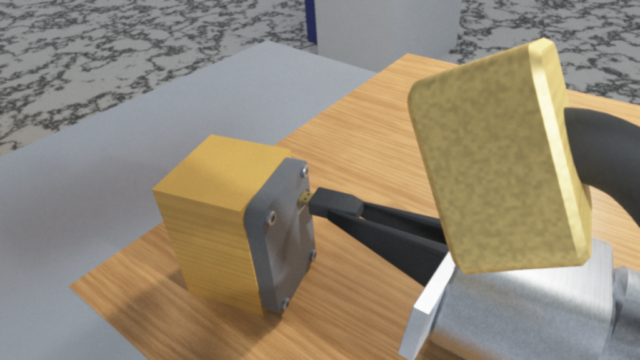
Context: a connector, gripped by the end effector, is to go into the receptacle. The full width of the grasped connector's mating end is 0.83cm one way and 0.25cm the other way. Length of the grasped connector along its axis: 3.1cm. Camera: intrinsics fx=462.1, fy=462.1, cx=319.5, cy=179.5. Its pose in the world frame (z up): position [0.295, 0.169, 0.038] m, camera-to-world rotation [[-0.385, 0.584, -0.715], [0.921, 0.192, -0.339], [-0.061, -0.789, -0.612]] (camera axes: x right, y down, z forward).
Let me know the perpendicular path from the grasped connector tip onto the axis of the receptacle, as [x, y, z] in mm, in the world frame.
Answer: [0.0, 0.0, -6.5]

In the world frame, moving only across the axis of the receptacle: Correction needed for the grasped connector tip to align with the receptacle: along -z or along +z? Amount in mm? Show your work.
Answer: Move down in the image ≈ 4.6 mm, along [0.69, 0.00, -0.72]
Move farther from the camera ≈ 4.5 mm, along [-0.72, 0.00, -0.69]
z: 4.6 × -0.72 + 4.5 × -0.69 = -6.4 mm
Answer: -z, 6.4 mm

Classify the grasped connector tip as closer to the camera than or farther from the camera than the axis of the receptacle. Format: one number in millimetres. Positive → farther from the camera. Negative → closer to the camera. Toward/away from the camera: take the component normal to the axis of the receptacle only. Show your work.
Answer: Leading end at (301, 197), receptacle at (301, 206)
Gap along the axis ≈ 0.3 mm
Pushed straight in, it lands at (300, 196)
Its miss has a component of 3.4 px closer to the camera
Scale that way ≈ 0.74 px/mm
Offset = 3.4 / 0.74 = 4.6 mm
Answer: -4.6

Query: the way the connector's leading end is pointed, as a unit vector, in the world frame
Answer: [-0.03, -1.00, 0.00]

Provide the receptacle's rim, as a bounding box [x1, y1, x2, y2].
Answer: [297, 200, 305, 213]

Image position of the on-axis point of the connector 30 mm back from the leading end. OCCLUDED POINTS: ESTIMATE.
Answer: (358, 211)

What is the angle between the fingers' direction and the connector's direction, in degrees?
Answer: 9 degrees

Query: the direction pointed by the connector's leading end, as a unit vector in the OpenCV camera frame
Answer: [-0.91, -0.21, 0.36]

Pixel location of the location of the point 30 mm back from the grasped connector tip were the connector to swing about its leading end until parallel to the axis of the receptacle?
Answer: (359, 210)
